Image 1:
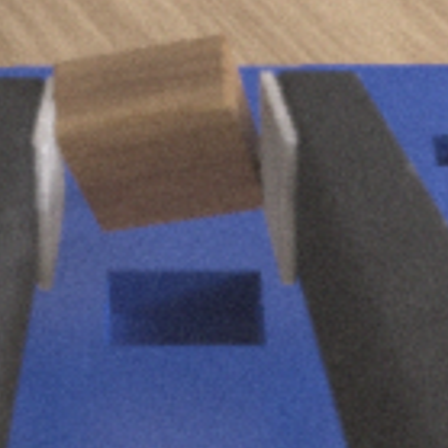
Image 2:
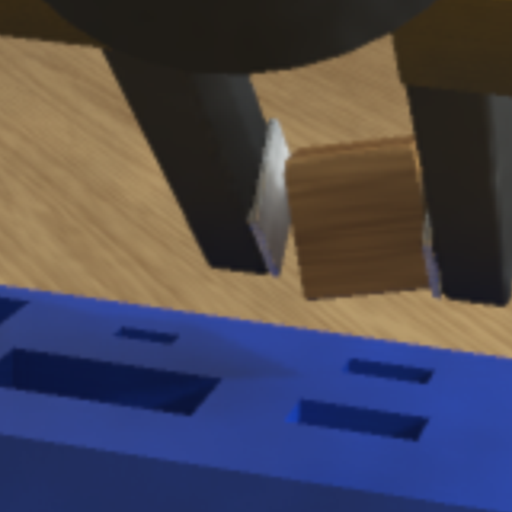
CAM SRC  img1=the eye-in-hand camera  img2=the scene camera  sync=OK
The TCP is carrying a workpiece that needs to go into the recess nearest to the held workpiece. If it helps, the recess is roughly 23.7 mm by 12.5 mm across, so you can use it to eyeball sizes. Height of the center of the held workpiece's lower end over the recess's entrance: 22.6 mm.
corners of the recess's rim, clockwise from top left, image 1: (106, 270), (261, 270), (266, 345), (104, 345)
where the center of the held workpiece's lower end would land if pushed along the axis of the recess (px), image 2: (363, 407)
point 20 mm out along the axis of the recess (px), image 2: (367, 311)
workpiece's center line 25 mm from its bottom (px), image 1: (138, 81)

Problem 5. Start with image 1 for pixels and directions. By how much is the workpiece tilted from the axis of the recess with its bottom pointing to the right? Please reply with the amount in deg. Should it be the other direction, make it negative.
+14

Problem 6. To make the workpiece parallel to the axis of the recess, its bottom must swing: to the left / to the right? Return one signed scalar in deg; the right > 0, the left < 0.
-14
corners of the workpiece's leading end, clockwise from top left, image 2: (320, 285), (439, 273), (430, 288), (308, 301)

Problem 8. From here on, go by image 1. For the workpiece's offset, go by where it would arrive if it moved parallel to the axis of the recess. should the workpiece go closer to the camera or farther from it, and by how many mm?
closer to the camera, 6.5 mm

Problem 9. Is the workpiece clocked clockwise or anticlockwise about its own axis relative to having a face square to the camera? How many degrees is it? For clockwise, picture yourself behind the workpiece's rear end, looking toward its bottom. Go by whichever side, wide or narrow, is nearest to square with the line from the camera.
clockwise, 17°
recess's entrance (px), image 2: (357, 419)

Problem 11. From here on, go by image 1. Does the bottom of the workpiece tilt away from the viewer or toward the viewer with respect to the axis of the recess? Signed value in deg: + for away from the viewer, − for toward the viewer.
+1
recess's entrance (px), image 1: (184, 306)
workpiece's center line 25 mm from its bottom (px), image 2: (353, 147)
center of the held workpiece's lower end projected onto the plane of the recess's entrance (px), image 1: (181, 268)
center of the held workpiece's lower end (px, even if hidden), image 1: (183, 187)
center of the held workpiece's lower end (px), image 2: (374, 286)
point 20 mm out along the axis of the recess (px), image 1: (185, 237)

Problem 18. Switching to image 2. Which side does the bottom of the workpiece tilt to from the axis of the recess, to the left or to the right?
right
